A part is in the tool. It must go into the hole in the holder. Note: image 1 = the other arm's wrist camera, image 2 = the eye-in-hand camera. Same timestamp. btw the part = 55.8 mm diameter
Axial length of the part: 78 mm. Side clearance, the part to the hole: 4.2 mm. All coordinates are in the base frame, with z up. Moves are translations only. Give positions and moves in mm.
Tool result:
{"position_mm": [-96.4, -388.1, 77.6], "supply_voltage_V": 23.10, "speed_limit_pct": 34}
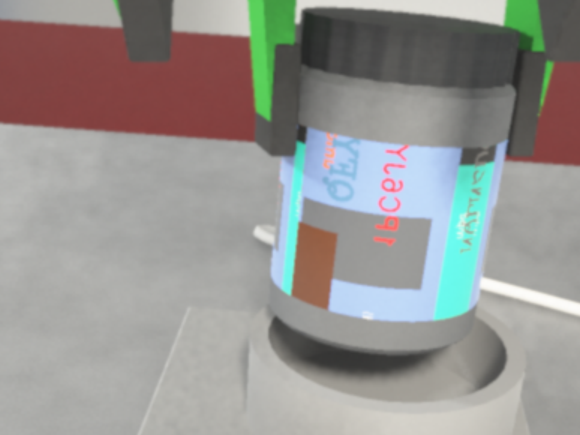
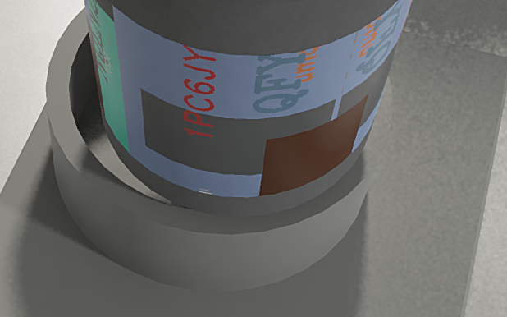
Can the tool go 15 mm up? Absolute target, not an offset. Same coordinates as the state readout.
[-96.4, -388.1, 92.6]
